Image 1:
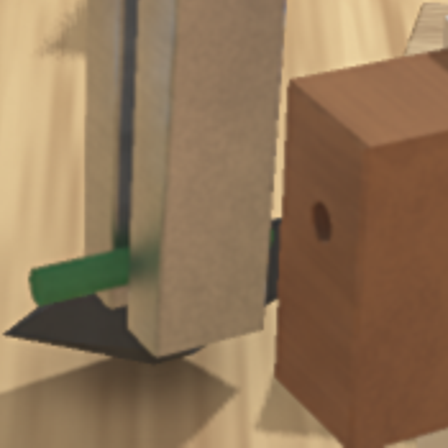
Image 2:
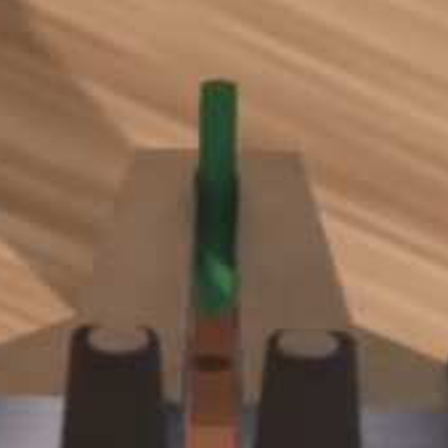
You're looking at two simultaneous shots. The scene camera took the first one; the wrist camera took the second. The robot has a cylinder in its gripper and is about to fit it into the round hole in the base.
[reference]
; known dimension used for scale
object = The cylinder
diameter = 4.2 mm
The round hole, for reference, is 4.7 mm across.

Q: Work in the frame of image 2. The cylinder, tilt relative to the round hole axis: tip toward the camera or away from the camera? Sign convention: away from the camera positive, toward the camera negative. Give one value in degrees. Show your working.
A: If it were straight, the cylinder would be seen about 64° from end-on
It's seen about 64° from end-on
Its rear end leans 64 - 64 = 0°
Answer: 0
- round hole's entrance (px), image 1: (320, 222)
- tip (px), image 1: (271, 232)
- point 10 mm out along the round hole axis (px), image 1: (241, 240)
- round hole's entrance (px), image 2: (211, 362)
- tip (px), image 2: (213, 315)
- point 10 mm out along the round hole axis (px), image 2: (213, 284)
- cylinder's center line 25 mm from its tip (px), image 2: (218, 109)
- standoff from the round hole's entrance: 6.1 mm
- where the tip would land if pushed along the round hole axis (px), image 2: (212, 362)
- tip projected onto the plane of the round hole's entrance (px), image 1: (320, 221)
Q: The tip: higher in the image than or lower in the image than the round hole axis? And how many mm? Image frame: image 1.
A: higher, 0.1 mm
